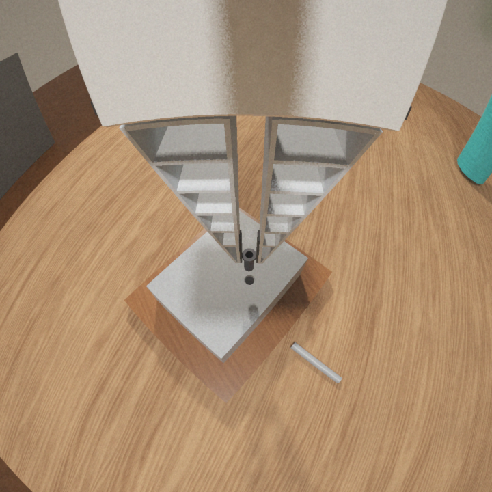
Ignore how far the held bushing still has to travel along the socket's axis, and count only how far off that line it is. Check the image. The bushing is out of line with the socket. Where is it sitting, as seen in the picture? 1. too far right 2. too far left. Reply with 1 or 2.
2
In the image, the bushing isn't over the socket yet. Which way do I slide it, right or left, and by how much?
Right, 1 mm
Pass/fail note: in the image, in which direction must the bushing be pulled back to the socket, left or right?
Right
